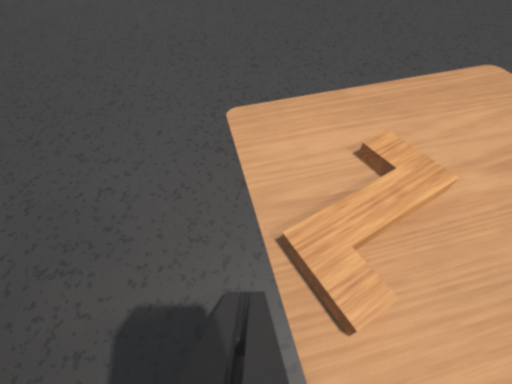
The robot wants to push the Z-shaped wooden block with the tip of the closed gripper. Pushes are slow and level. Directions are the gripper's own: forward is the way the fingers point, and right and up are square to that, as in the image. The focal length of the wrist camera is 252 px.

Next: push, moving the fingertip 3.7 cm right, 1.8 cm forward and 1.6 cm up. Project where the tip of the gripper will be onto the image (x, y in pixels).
(314, 249)

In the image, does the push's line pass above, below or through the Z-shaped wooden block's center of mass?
Through it

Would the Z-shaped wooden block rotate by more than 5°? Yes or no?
No
